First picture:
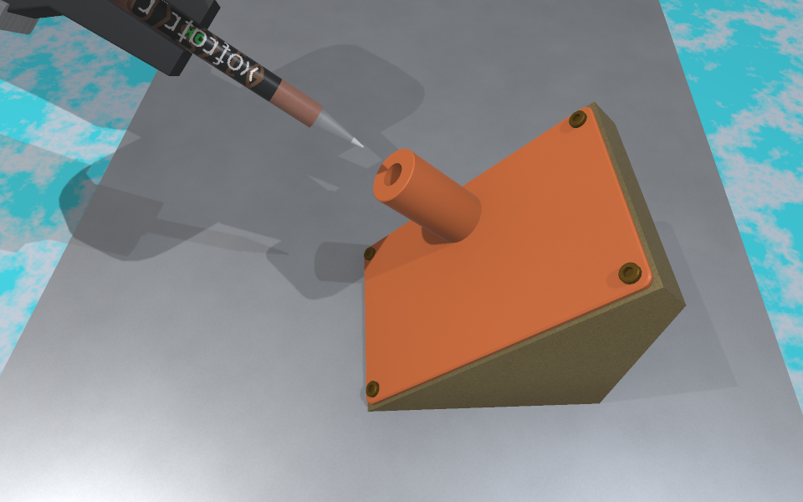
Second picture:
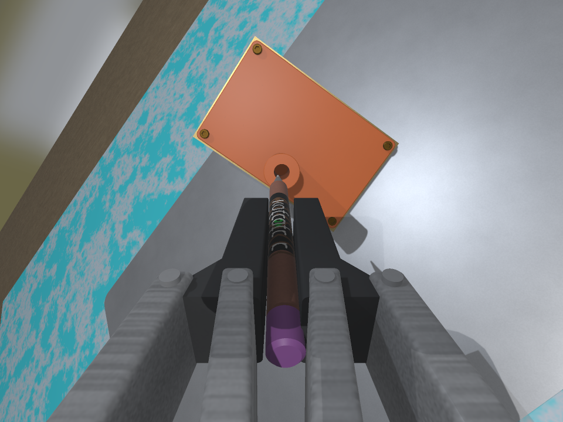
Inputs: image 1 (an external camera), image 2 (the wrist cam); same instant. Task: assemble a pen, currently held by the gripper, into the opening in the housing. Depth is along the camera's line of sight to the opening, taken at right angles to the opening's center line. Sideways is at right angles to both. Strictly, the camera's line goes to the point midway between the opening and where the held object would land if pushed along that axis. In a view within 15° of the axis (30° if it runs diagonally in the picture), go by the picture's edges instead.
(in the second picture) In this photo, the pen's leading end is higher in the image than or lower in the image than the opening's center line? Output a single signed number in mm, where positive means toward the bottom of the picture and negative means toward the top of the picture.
1
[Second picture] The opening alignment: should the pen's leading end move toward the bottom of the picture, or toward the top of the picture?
Up
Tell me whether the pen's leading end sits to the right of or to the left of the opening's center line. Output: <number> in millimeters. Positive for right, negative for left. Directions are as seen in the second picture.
-2
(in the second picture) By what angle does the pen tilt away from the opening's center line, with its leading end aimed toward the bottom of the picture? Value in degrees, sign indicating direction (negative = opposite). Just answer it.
-15
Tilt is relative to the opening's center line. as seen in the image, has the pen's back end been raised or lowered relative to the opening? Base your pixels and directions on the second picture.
it's been lowered.
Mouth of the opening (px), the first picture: (392, 174)
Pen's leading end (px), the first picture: (363, 147)
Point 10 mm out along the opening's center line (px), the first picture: (373, 162)
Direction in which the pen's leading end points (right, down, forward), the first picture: [0.80, 0.47, 0.38]
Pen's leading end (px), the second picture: (277, 175)
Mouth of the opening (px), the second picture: (281, 171)
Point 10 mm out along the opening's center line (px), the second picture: (282, 173)
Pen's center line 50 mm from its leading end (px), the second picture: (279, 214)
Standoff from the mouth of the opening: 16 mm
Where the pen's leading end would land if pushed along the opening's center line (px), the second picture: (277, 173)
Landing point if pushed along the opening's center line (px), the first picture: (395, 168)
